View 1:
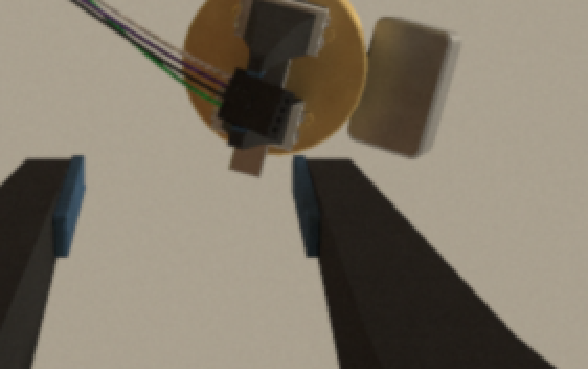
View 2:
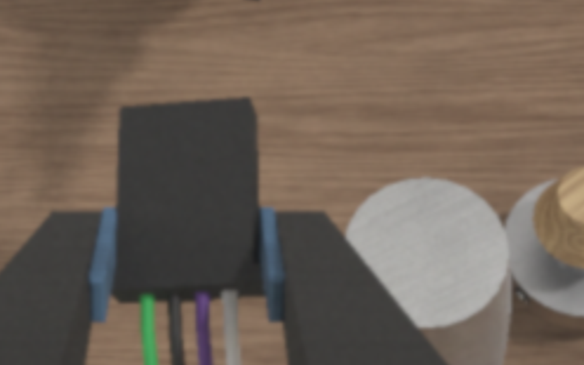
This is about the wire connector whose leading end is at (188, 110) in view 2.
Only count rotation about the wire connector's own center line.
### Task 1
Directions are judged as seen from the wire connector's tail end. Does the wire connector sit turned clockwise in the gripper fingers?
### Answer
no
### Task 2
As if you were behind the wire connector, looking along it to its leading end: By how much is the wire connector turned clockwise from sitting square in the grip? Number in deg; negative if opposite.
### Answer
-11
